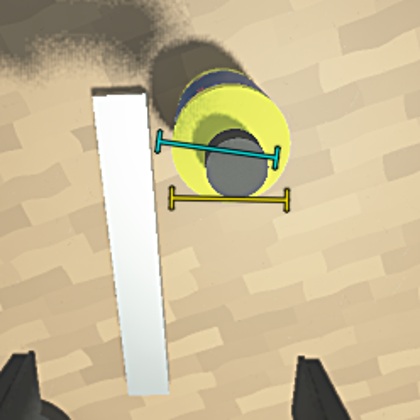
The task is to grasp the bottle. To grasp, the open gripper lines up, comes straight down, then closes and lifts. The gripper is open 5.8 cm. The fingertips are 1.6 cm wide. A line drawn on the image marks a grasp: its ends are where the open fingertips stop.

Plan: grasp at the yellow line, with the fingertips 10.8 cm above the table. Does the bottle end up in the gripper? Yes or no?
No
